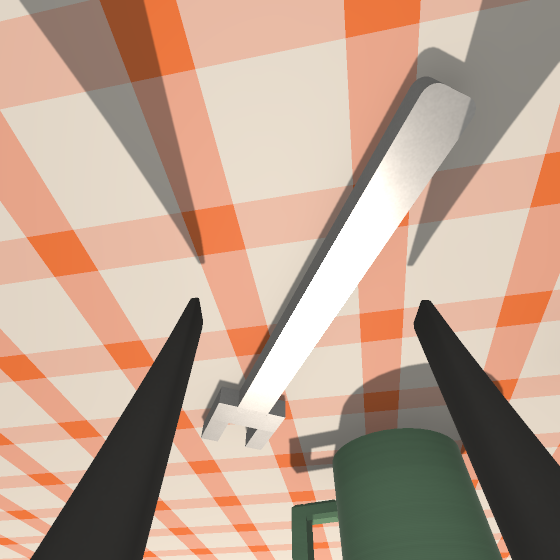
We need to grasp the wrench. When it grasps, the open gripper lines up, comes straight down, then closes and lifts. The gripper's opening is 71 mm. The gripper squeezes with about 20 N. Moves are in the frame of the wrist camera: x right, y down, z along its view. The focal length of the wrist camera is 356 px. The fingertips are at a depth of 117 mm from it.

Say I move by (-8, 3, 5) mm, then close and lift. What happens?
The fingers miss it, and close on air.

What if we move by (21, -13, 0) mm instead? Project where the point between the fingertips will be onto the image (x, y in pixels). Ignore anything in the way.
(372, 272)
